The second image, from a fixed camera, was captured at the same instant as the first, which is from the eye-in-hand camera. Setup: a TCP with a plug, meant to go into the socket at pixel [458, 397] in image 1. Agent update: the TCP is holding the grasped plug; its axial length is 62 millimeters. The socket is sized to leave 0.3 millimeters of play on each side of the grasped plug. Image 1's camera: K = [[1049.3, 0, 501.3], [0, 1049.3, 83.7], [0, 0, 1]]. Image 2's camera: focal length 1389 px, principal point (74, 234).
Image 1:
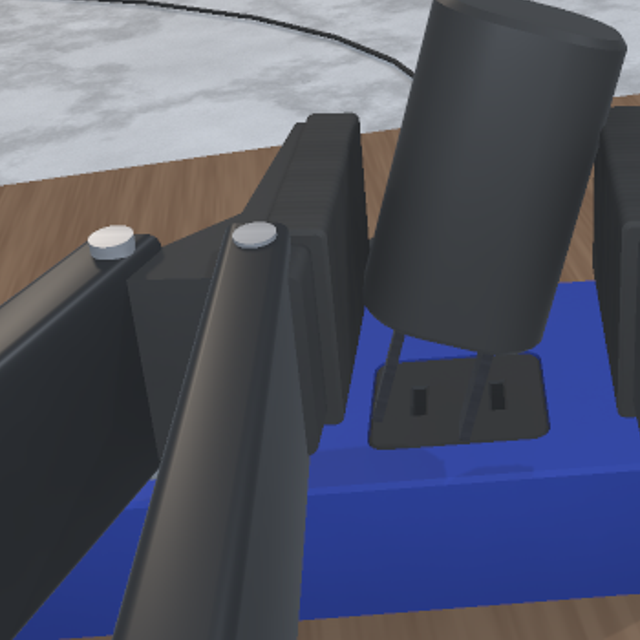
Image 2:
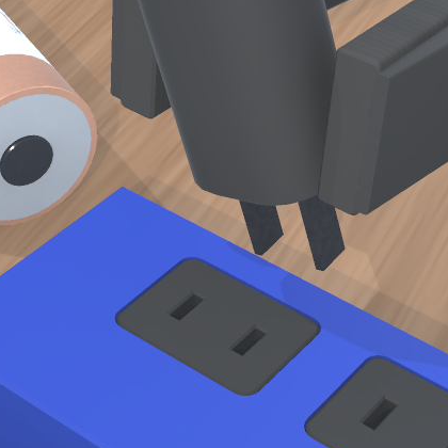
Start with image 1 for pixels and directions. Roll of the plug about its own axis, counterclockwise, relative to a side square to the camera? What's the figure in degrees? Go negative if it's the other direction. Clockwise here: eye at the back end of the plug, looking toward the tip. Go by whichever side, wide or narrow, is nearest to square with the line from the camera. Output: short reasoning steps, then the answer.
Across its tip, its midline runs from (373, 410) to (468, 431)
Square to the camera, that would run from (374, 408) to (468, 434)
So it's rolled about 5° counterclockwise
Answer: +5
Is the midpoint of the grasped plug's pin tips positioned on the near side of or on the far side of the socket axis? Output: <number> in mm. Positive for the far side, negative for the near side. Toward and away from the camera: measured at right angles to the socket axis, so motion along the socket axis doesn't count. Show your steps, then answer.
Image 1: tip at (421, 421), socket at (458, 397)
Image 2: tip at (299, 253), socket at (217, 322)
Let g be the gap along the axis, d the offset away from image 1's camera, and s the offset to the right in image 1
s ≈ -6.0 mm
In image 1 it looks -2.8 mm out along the axis: 0.8 g + 0.6 d + 0.01 s = -2.8
In image 2 it looks 12.9 mm out along the axis: 0.73 g - 0.6 d + 0.32 s = 12.9
Solving: g = 7.9 mm, d = -15.1 mm
Answer: -15.1
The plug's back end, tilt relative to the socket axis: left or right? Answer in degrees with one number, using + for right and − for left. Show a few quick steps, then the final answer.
Tip at (421, 421)
50 mm back along its center line: (509, 98)
If it were straight, that would be at (390, 101)
The difference has a component of 120.1 px right
At about 7.58 px/mm, that's 120.1 / 7.58 = 15.8 mm
Its back end leans asin(15.8 / 50) = 18° that way, so its tip points left
Answer: +18
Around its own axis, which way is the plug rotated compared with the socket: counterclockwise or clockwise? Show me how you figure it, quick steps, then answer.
Across its tip, its midline runs from (373, 410) to (468, 431)
Matched to the socket, that would run from (373, 411) to (468, 430)
So it's rolled about 2° clockwise
Answer: clockwise
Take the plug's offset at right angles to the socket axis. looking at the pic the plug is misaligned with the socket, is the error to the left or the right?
to the left
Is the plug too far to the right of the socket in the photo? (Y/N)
N
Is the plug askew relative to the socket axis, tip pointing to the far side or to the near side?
near side
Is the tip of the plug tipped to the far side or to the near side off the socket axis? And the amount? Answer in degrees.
near side, 6°
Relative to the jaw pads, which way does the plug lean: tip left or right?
left
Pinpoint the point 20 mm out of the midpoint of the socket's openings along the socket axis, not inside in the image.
(449, 290)
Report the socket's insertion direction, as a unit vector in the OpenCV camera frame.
[0.05, 0.94, 0.35]
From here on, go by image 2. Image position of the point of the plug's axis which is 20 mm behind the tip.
(272, 153)
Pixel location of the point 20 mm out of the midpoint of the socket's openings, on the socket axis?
(227, 229)
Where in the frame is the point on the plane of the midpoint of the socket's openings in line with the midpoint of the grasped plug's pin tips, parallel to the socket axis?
(294, 288)
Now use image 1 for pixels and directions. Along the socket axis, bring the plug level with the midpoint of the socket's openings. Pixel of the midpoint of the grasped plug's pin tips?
(425, 465)
